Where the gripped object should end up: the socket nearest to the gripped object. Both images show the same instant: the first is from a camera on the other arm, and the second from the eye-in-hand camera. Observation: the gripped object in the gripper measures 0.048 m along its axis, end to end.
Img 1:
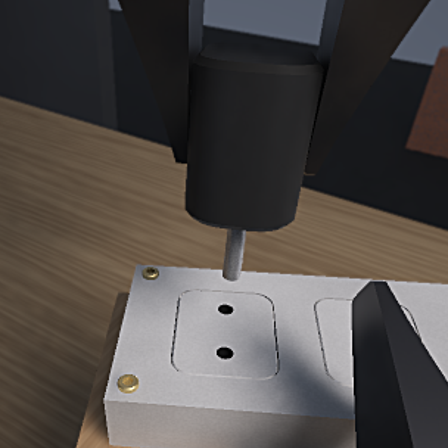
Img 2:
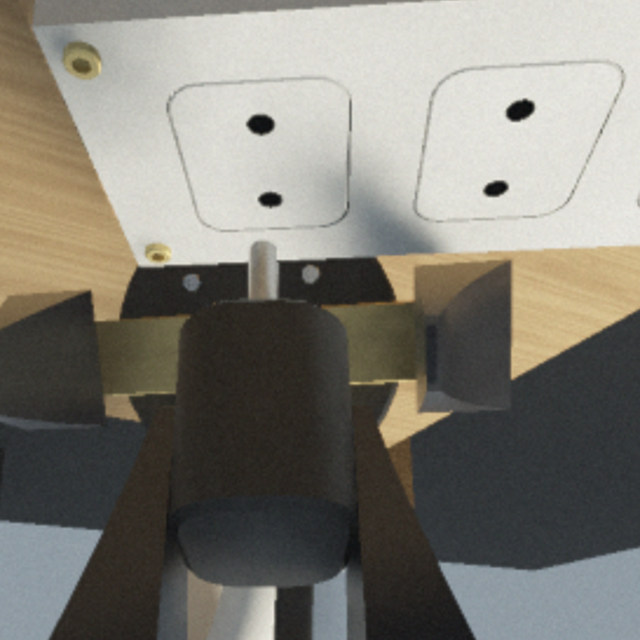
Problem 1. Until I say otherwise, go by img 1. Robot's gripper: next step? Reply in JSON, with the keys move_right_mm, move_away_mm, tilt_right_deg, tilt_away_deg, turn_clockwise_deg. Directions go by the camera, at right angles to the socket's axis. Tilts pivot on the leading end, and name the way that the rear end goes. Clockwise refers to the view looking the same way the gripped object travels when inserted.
{"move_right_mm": 0.2, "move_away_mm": 0.0, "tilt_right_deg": 0, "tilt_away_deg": -8, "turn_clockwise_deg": -4}
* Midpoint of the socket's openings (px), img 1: (225, 330)
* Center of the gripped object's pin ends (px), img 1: (232, 260)
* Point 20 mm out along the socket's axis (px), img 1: (231, 275)
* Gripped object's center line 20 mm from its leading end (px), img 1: (242, 184)
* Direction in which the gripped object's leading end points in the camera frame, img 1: [-0.05, 0.81, 0.59]
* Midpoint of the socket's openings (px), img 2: (266, 164)
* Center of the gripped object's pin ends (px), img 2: (264, 287)
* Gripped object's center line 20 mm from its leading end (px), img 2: (264, 388)
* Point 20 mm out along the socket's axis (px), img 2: (265, 261)
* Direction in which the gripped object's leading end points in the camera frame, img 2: [-0.01, -0.91, 0.41]
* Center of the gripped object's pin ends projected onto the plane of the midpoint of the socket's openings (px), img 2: (265, 164)
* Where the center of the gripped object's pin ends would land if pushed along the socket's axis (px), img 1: (224, 330)
